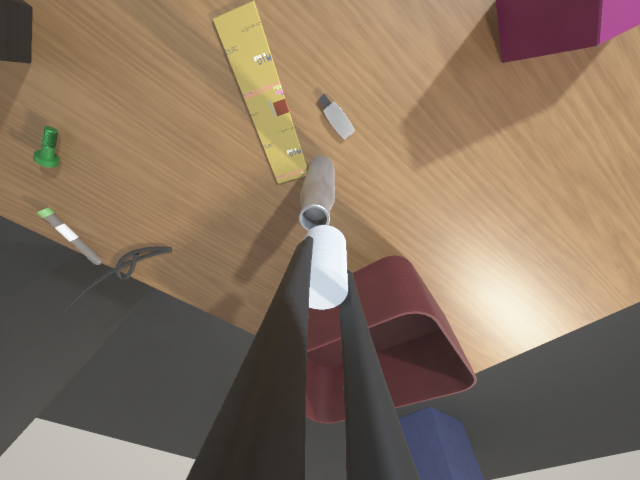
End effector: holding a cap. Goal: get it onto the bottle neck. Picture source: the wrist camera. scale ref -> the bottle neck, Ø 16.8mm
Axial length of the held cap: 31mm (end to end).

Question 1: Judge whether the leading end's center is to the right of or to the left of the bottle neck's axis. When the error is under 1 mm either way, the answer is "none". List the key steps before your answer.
Leading end at (324, 243), bottle neck at (314, 219)
Gap along the axis ≈ 19.1 mm
Pushed straight on, it lands at (325, 224)
Its miss has a component of 11.6 px right
Scale that way ≈ 1.83 px/mm
Offset = 11.6 / 1.83 = 6.3 mm
Final answer: right

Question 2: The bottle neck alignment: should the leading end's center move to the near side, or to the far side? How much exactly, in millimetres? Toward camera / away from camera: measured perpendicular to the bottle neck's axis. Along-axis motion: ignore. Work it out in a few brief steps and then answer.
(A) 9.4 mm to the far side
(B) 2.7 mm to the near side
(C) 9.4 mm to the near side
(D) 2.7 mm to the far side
Leading end at (324, 243), bottle neck at (314, 219)
Gap along the axis ≈ 19.1 mm
Pushed straight on, it lands at (325, 224)
Its miss has a component of 4.4 px to the far side
Scale that way ≈ 1.62 px/mm
Offset = 4.4 / 1.62 = 2.7 mm
Final answer: B

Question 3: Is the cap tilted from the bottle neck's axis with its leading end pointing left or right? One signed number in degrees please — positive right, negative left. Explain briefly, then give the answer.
Leading end at (324, 243)
30 mm back along its center line: (319, 286)
If it were straight, that would be at (322, 288)
The difference has a component of 2.6 px left
At about 2.72 px/mm, that's 2.6 / 2.72 = 1.0 mm
Its back end leans asin(1.0 / 30) = 2° that way, so its leading end points right
Final answer: 2
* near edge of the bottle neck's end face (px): (315, 205)
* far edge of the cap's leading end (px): (322, 261)
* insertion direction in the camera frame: [0.04, -0.54, 0.84]
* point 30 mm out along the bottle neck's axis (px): (309, 251)
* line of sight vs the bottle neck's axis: 28 deg
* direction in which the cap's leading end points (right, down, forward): [0.07, -0.51, 0.86]
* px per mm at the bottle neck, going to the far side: 1.6
